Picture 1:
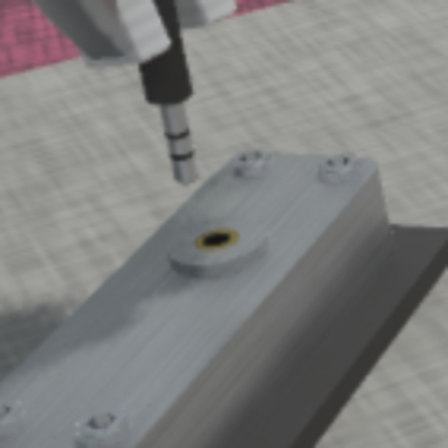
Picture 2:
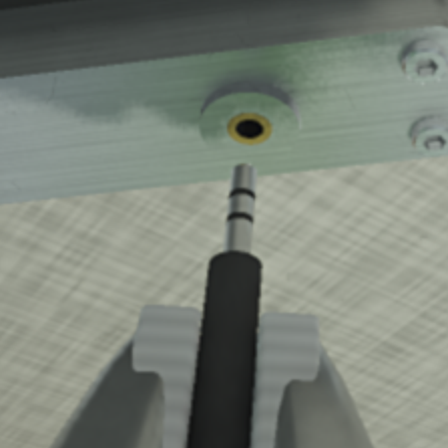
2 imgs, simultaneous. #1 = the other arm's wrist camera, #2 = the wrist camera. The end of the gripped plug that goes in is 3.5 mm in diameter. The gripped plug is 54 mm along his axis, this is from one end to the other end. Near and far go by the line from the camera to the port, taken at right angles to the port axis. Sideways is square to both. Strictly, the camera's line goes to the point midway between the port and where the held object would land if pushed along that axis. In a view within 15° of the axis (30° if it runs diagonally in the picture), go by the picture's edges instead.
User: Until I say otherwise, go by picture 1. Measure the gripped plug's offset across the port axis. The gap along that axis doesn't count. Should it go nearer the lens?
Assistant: Yes
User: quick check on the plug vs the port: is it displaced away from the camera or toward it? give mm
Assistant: away from the camera, 2.0 mm
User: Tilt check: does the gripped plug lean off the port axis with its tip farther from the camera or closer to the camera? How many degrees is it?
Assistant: farther, 3°
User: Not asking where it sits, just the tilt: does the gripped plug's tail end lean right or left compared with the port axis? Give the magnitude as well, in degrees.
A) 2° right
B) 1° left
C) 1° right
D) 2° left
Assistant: A
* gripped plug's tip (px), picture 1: [187, 180]
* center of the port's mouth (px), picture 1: [216, 240]
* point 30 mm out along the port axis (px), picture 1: [169, 56]
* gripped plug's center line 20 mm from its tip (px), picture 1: [161, 57]
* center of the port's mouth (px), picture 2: [249, 128]
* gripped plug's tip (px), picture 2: [244, 168]
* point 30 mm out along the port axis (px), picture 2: [231, 324]
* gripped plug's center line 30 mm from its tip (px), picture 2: [222, 406]
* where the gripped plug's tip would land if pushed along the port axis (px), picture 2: [249, 115]
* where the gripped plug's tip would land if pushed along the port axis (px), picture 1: [202, 236]
